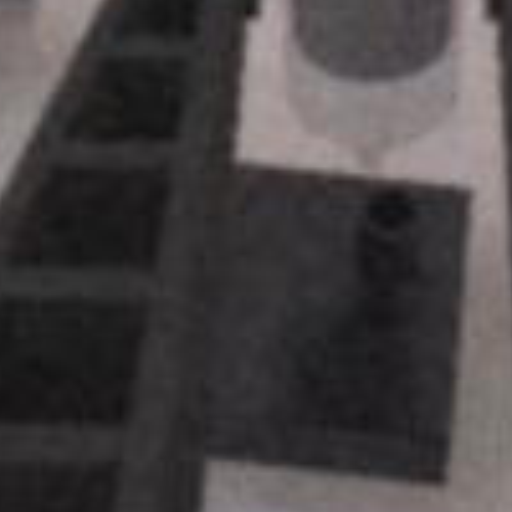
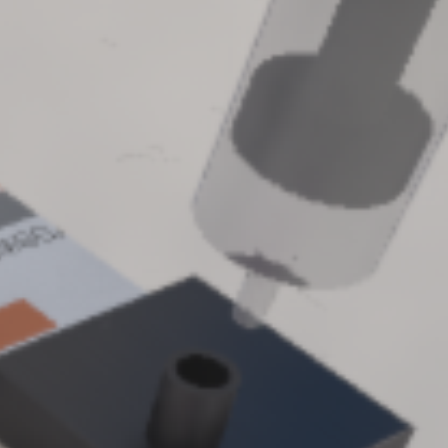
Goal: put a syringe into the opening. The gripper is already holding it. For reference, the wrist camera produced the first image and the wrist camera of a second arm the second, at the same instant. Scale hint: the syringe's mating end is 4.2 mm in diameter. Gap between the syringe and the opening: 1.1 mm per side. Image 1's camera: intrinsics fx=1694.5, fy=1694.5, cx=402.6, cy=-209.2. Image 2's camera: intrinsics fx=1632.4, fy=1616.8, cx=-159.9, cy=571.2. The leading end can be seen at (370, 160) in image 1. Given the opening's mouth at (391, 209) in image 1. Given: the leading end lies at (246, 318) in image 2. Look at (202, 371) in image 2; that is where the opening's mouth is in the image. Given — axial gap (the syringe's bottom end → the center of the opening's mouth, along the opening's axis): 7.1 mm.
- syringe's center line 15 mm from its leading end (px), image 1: (371, 68)
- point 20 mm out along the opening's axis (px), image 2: (249, 221)
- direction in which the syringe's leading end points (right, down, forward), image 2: [-0.17, 0.67, 0.72]
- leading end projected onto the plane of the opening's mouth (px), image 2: (229, 369)
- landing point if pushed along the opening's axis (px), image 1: (368, 198)
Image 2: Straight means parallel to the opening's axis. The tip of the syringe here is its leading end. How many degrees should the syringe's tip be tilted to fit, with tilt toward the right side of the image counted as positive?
5°
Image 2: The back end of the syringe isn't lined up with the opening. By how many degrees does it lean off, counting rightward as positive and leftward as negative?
+5°
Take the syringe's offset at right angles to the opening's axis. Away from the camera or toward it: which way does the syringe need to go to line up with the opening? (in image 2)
toward
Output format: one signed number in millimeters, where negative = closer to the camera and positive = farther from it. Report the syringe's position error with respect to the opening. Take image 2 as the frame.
2
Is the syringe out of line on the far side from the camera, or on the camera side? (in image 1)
On the far side from the camera, 1 mm.
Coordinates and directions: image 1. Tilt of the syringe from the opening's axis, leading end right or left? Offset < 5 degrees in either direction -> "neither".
neither
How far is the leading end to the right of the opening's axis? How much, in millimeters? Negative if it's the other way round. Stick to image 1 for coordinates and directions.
-3
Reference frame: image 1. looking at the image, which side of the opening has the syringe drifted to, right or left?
left
